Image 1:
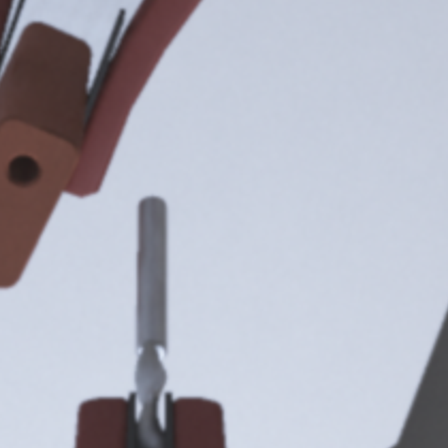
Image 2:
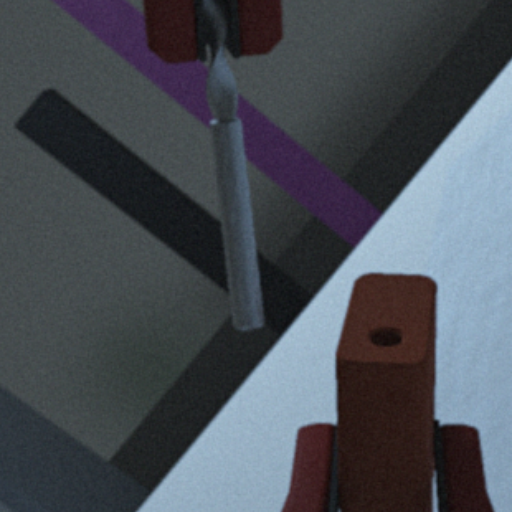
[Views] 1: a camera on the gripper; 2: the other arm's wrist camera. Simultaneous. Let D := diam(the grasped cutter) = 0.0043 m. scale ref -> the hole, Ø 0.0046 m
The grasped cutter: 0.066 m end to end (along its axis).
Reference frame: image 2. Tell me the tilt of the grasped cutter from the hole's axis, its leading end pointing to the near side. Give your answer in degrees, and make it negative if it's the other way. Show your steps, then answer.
If it were straight, the grasped cutter would be seen about 60° from end-on
It's seen about 76° from end-on
Its back end leans 76 - 60 = 16° to the far side, so its leading end points to the near side
=> +16

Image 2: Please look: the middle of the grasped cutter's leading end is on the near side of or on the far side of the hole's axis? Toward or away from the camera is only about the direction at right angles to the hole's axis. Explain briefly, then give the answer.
Image 2: leading end at (249, 326), hole at (386, 336)
Image 1: leading end at (152, 204), hole at (23, 170)
Let g be the gap along the axis, d the offset away from image 2's camera, and s the offset to the right in image 2
s ≈ -19.6 mm
In image 2 it looks 1.5 mm out along the axis: 0.86 g + 0.51 d + 0.04 s = 1.5
In image 1 it looks 1.2 mm out along the axis: 0.41 g + 0.91 d - 0.05 s = 1.2
Solving: g = 3.4 mm, d = -1.3 mm
=> Near side

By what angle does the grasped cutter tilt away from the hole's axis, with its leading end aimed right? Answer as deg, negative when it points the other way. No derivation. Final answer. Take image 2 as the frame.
+4
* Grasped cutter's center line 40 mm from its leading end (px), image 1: (150, 415)
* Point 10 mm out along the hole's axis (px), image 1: (17, 198)
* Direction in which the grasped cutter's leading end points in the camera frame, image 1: [0.01, -0.60, 0.80]
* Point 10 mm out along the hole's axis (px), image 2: (386, 275)
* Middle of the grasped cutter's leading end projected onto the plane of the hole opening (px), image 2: (250, 346)
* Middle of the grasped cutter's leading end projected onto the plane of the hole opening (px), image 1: (152, 195)
